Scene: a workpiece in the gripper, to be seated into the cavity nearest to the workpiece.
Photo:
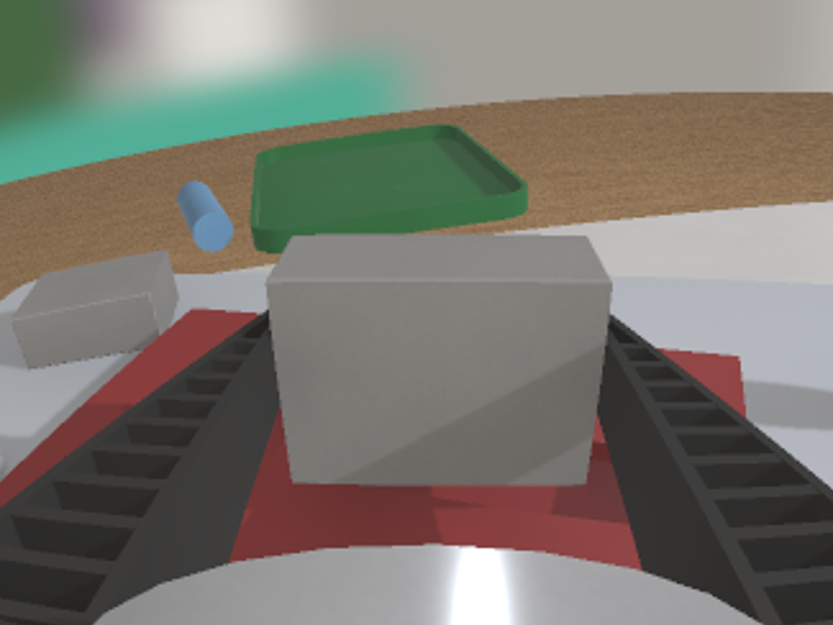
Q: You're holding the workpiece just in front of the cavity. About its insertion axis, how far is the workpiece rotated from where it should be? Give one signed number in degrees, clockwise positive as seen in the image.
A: -17°
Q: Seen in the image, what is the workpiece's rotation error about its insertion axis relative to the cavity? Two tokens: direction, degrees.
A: anticlockwise 17
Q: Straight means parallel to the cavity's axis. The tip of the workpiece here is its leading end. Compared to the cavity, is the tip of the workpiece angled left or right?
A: Left.
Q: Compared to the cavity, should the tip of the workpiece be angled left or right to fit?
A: Right.
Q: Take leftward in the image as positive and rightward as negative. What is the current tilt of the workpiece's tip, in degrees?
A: 4°
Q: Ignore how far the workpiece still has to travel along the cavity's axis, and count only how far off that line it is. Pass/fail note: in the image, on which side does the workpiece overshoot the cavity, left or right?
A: Left
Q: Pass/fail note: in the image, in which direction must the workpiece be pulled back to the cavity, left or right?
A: Right
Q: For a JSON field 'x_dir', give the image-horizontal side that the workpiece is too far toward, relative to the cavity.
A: left
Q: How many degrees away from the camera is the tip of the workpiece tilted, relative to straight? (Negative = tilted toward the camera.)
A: -2°
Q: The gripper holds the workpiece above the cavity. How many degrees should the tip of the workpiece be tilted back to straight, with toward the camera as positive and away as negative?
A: -2°
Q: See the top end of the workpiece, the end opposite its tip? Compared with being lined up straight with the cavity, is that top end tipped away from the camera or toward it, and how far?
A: Away from the camera, 2 degrees.
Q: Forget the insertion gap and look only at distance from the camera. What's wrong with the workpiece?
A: Too close to the camera.
